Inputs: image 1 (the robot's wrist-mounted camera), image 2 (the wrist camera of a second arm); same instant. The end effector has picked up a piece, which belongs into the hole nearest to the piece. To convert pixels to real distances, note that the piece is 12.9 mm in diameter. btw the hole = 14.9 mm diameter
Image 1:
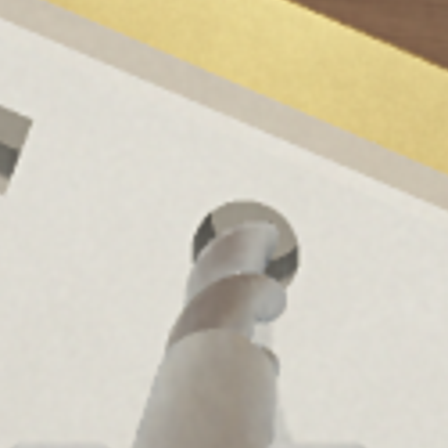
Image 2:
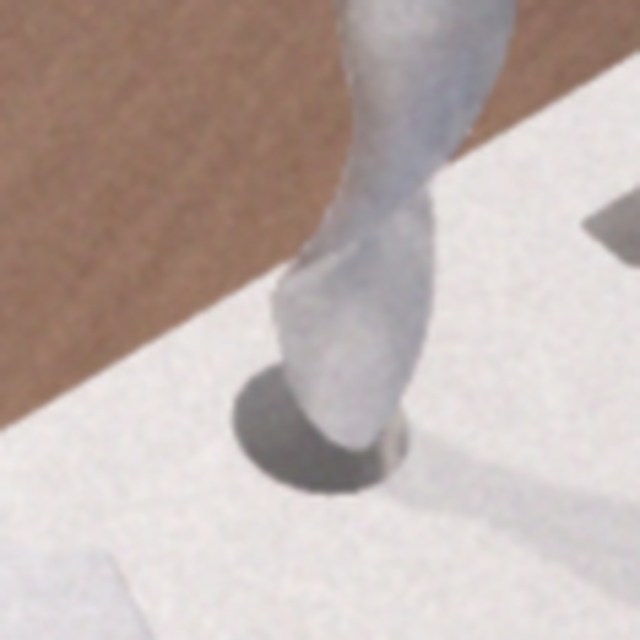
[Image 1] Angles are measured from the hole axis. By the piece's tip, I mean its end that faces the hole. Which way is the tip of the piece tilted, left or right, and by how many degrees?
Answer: Left, 2 degrees
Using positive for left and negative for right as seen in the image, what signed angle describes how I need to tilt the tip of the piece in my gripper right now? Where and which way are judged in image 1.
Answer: -2°
